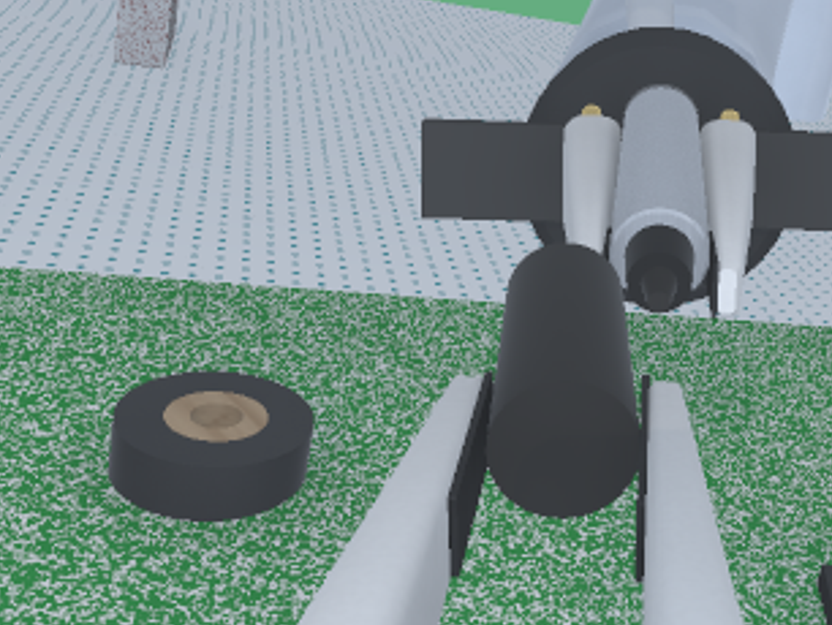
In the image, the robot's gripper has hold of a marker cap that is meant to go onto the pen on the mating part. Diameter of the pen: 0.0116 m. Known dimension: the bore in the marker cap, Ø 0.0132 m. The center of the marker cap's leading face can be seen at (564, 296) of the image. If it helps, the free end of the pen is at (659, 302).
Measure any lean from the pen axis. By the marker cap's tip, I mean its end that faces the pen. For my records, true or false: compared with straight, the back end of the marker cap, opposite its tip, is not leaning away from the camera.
True
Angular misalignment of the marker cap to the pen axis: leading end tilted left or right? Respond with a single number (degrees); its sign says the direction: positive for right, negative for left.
-4
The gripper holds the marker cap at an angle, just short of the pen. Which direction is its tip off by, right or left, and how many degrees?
Left, 4 degrees
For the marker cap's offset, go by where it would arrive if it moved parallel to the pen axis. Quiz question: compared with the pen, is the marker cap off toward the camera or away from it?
Toward it
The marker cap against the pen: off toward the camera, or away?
toward the camera
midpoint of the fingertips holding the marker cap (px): (567, 407)
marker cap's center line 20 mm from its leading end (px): (564, 358)
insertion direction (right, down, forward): [-0.01, -0.35, 0.94]
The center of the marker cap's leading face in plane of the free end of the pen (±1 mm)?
no
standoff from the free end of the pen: 12.6 mm
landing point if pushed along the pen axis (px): (571, 260)
